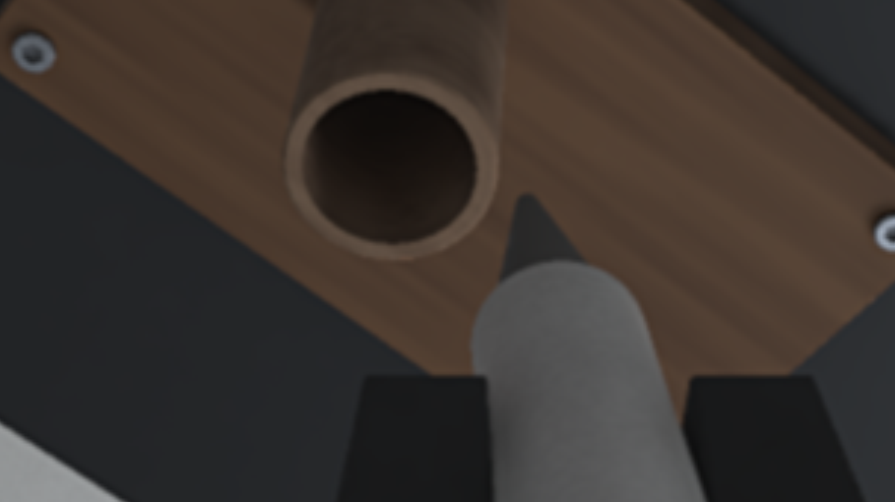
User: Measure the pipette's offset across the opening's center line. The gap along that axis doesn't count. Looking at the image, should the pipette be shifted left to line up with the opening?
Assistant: Yes
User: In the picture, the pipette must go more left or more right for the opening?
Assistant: More left
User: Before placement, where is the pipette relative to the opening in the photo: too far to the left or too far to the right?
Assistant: It's too far to the right.
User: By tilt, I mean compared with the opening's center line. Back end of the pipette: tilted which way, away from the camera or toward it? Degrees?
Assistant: Toward the camera, 12°
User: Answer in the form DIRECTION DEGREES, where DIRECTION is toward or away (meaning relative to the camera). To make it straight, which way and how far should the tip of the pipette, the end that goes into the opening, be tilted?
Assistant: toward 12
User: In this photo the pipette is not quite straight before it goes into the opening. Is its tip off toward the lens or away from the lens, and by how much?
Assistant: Away from the lens, 12°
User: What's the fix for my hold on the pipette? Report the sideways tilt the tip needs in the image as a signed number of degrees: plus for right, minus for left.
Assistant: 4°
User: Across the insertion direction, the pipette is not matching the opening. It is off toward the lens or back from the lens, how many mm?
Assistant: Toward the lens, 3 mm.
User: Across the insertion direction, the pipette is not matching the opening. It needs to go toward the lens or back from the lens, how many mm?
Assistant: Back from the lens, 3 mm.
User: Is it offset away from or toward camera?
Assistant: Toward
